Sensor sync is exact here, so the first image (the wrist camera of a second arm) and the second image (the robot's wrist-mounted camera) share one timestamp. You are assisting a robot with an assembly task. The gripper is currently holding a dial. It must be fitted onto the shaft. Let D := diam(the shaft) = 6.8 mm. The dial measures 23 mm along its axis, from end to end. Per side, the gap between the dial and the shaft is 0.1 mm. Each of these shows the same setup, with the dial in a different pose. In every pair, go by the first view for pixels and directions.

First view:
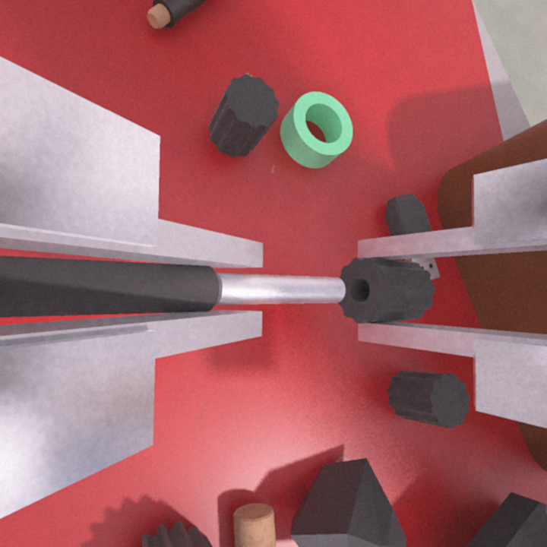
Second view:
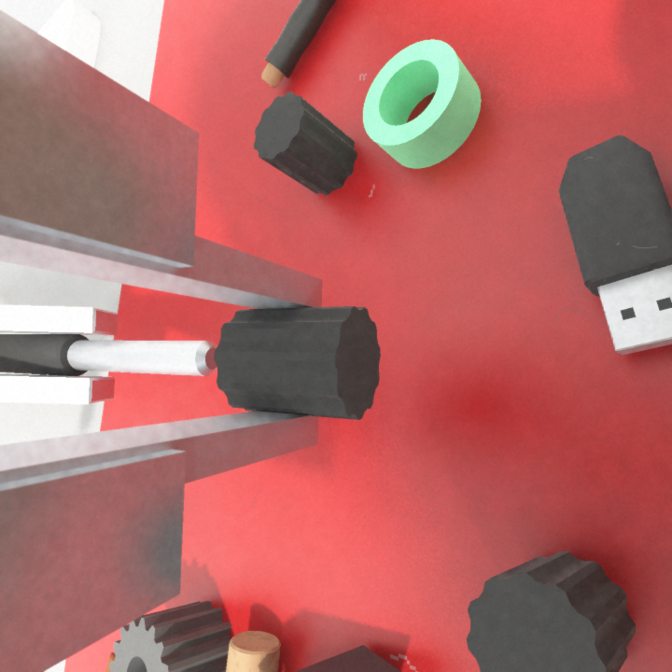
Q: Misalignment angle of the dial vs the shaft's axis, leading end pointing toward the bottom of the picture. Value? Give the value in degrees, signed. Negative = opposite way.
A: 0

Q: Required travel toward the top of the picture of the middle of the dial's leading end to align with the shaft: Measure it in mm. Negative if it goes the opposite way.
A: 0.0

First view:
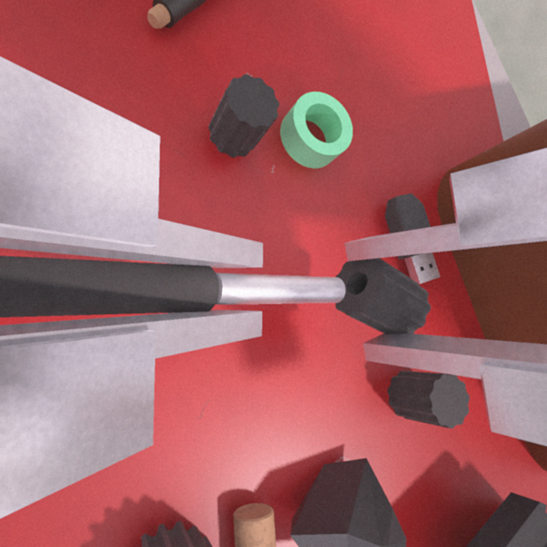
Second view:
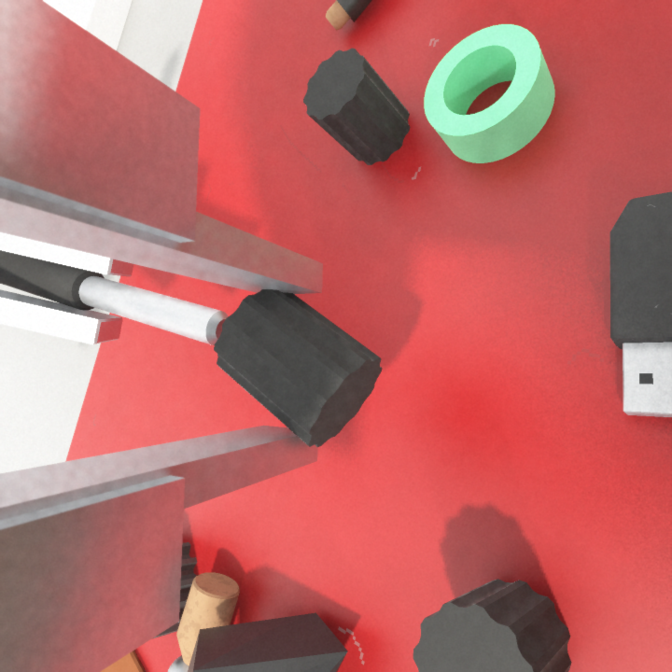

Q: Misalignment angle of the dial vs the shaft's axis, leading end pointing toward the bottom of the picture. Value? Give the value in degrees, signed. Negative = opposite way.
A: -20

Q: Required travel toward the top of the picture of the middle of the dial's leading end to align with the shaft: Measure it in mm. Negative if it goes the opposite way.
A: -1.9

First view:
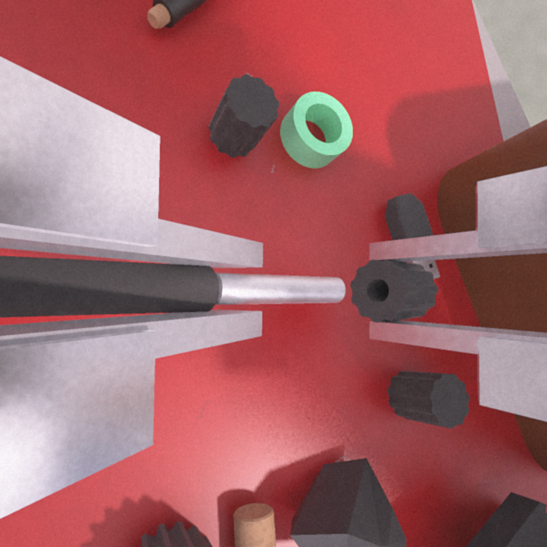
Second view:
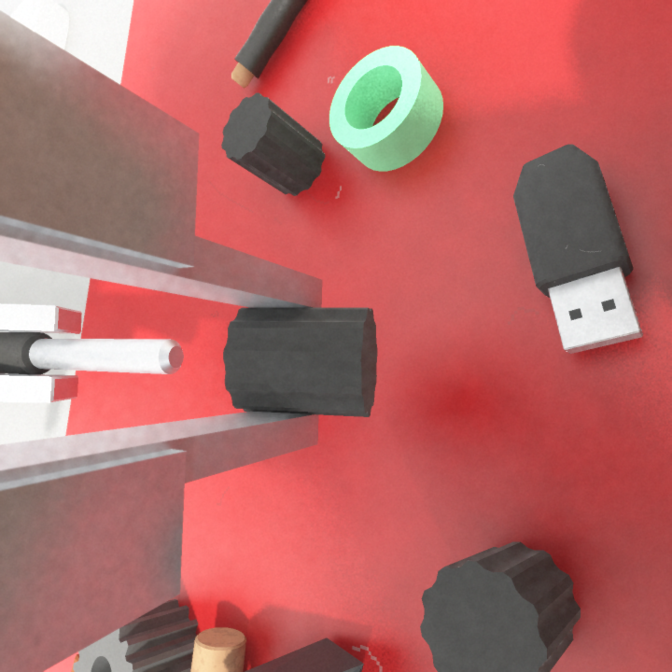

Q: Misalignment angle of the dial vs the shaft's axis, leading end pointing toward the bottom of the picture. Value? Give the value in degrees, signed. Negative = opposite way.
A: 0

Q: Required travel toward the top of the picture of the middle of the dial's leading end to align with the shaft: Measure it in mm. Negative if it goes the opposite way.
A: 0.0
